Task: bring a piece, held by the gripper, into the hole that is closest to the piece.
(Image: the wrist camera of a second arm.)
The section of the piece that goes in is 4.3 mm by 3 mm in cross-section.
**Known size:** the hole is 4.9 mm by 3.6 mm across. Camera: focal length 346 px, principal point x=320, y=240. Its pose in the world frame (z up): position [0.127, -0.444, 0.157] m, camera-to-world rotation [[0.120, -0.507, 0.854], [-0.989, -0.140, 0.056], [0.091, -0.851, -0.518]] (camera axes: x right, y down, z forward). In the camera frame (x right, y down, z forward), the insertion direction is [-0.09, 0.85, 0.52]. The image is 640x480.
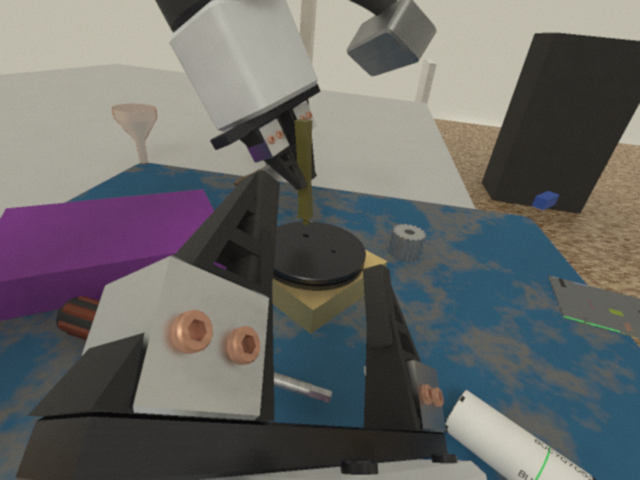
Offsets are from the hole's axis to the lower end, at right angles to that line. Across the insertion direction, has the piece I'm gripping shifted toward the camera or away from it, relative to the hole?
It has shifted toward the camera.
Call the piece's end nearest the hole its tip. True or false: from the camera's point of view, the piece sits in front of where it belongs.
True
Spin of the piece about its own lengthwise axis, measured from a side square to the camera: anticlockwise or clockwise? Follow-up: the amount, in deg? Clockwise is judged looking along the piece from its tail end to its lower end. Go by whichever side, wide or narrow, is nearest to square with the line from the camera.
Hard to tell from this view: somewhere between 94° clockwise and 19° clockwise. I'd look again from closer, or from another side.
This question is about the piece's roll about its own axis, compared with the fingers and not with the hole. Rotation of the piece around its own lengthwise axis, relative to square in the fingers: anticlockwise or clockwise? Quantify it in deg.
Hard to tell from this view: somewhere between 49° clockwise and 26° anticlockwise. I'd look again from closer, or from another side.
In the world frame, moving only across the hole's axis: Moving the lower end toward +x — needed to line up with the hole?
yes
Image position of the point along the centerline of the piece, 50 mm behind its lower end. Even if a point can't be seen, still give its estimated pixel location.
x=304, y=153
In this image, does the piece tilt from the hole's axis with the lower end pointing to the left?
no
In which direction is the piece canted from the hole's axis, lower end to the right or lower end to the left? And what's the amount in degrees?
right, 5°
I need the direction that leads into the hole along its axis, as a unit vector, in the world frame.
[0.00, 0.00, -1.00]
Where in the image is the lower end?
x=305, y=224
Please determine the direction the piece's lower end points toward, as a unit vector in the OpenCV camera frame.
[0.00, 0.86, 0.51]
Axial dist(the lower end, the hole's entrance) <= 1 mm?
no
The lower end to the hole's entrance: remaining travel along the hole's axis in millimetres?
11.7 mm
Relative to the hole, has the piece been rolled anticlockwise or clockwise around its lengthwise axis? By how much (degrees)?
Can't tell exactly from this view: somewhere between 13° clockwise and 62° anticlockwise. I'd look again from closer, or from another side.
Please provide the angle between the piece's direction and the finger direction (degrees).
24°
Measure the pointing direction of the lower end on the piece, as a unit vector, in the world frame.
[0.00, -0.09, -1.00]
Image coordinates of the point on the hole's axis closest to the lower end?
x=307, y=221
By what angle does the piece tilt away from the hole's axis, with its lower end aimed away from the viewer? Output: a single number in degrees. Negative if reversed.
-1
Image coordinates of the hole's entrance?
x=305, y=235
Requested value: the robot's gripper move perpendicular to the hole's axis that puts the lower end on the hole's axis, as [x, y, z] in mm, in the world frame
[4.5, -0.3, 0.0]
